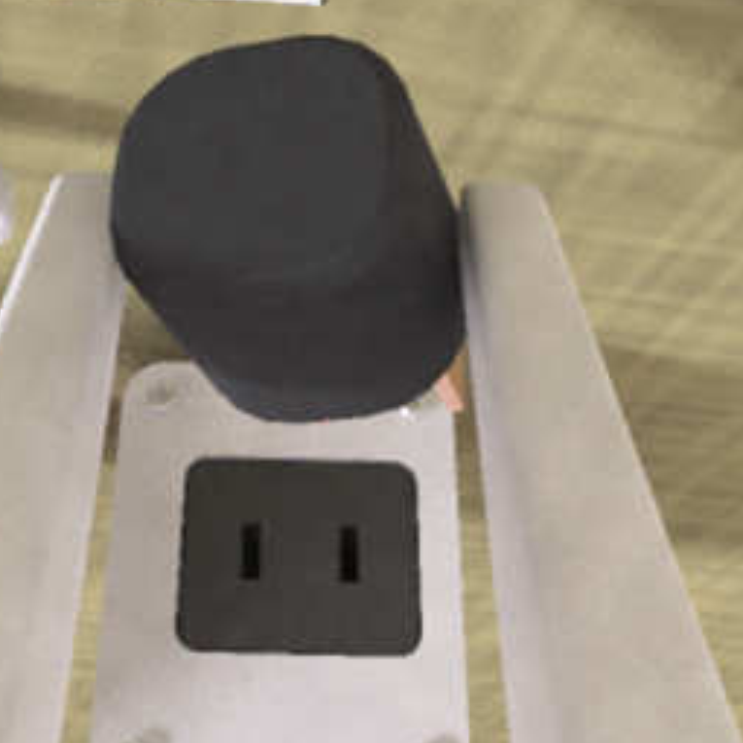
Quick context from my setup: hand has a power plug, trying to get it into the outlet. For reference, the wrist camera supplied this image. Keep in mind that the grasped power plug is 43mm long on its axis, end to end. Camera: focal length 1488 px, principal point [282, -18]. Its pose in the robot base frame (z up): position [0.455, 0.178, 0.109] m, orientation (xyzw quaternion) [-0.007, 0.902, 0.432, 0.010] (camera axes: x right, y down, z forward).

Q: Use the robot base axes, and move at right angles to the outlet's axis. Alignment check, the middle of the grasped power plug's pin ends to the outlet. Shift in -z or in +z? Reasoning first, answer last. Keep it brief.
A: Move right ≈ -8.2 mm, along [-1.00, 0.00, 0.09]
Move away from the camera ≈ 4.4 mm, along [-0.09, 0.00, -1.00]
z: -8.2 × 0.09 + 4.4 × -1.0 = -5.1 mm
Final answer: -z
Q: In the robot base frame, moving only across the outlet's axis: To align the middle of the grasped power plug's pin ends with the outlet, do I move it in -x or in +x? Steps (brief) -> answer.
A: Move right ≈ -8.2 mm, along [-1.00, 0.00, 0.09]
Move away from the camera ≈ 4.4 mm, along [-0.09, 0.00, -1.00]
x: -8.2 × -1.0 + 4.4 × -0.09 = 7.8 mm
Final answer: +x
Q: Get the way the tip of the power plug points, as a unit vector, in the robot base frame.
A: [-0.29, 0.96, 0.00]
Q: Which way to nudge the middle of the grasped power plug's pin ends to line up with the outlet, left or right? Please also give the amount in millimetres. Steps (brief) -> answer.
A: Tip at [389, 386], outlet at [299, 552]
Gap along the axis ≈ 64.1 mm
Pushed straight in, it lands at [359, 594]
Its miss has a component of 63.5 px right
Scale that way ≈ 7.75 px/mm
Offset = 63.5 / 7.75 = 8.2 mm
Final answer: 8.2 mm left
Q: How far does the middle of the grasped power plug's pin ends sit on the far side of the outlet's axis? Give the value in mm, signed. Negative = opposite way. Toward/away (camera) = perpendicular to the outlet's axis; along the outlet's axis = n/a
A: -4.4
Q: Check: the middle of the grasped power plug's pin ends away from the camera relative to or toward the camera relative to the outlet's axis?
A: Toward
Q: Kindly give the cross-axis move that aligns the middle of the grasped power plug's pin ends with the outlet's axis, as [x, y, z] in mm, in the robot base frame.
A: [7.8, 0.0, -5.1]
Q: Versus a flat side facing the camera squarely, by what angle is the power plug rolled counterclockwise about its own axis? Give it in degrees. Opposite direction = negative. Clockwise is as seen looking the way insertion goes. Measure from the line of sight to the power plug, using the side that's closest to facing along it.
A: -28
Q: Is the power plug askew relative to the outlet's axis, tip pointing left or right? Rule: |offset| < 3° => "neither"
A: Right
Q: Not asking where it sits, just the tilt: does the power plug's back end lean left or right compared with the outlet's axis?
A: Left
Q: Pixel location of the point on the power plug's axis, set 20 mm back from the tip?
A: [333, 292]
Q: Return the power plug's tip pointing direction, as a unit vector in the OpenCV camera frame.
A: [0.29, 0.60, 0.74]
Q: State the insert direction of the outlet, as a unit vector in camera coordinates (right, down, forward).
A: [0.00, 0.63, 0.78]
